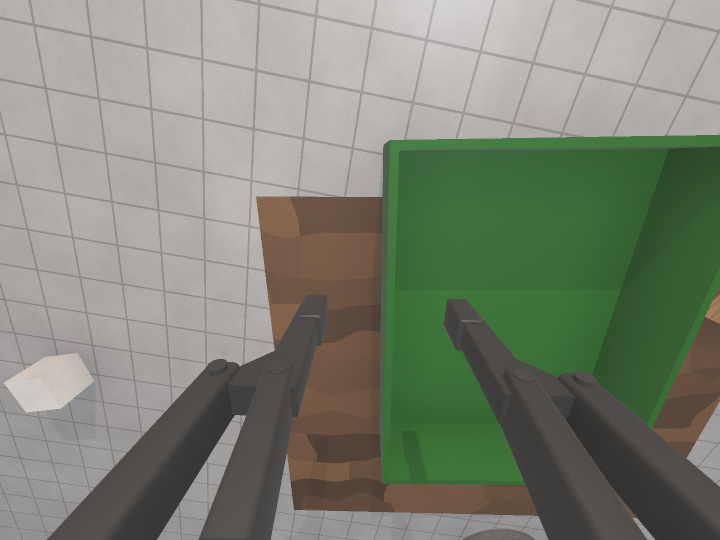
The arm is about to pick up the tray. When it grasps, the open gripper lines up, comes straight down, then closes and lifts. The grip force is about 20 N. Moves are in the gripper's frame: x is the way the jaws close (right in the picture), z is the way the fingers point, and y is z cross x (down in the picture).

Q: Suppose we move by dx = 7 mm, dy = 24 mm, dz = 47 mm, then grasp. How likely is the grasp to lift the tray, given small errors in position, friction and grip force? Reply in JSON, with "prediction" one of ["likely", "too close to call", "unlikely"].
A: {"prediction": "likely"}

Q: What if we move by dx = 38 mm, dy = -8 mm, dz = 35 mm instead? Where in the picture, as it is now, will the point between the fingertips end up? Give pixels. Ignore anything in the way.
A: (457, 264)

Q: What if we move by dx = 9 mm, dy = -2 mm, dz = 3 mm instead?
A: (407, 303)

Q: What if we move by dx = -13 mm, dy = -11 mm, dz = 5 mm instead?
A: (355, 280)

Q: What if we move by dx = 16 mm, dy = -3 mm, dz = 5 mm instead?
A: (424, 298)

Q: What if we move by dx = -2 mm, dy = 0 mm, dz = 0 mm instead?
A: (380, 310)

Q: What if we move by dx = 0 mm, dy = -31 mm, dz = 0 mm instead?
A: (391, 235)

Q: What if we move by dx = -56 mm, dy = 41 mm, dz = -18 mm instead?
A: (240, 420)
